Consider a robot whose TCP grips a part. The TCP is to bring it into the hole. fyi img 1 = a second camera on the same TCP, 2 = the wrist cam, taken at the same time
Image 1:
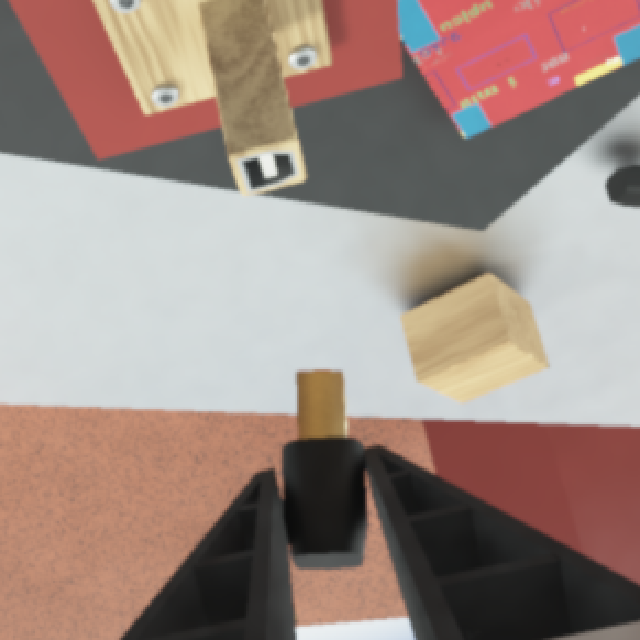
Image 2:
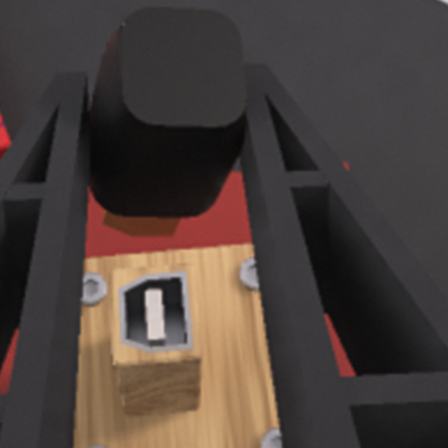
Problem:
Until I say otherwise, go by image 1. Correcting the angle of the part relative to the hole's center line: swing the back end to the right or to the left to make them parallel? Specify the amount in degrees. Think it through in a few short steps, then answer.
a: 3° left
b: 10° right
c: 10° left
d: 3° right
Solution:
Tip at (321, 378)
20 mm back along its center line: (325, 500)
If it were straight, that would be at (347, 496)
The difference has a component of 22.3 px to the left
At about 6.56 px/mm, that's 22.3 / 6.56 = 3.4 mm
Its back end leans asin(3.4 / 20) = 10° that way, so its tip points to the right
Answer: b

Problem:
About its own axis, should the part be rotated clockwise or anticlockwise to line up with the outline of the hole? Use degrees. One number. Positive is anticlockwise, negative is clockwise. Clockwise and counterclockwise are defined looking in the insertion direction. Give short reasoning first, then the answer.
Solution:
Across its tip, its midline runs from (298, 380) to (344, 377)
Matched to the hole, that would run from (298, 380) to (344, 376)
So it's rolled about 2° clockwise
Answer: +2

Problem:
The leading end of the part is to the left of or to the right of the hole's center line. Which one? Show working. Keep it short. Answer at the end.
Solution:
Tip at (321, 378), hole at (269, 169)
Gap along the axis ≈ 39.5 mm
Pushed straight in, it lands at (274, 170)
Its miss has a component of 5.3 px to the right
Scale that way ≈ 5.87 px/mm
Offset = 5.3 / 5.87 = 0.9 mm
Answer: right
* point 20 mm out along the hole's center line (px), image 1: (291, 271)
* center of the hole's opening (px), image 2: (154, 312)
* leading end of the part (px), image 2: (136, 199)
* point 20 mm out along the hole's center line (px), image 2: (150, 264)
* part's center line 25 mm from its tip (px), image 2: (174, 90)
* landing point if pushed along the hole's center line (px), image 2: (147, 307)

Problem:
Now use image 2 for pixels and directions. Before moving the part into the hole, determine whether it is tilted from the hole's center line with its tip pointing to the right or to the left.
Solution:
left

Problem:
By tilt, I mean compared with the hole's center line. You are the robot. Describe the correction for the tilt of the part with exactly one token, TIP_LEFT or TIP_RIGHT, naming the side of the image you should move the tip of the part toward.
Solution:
TIP_RIGHT
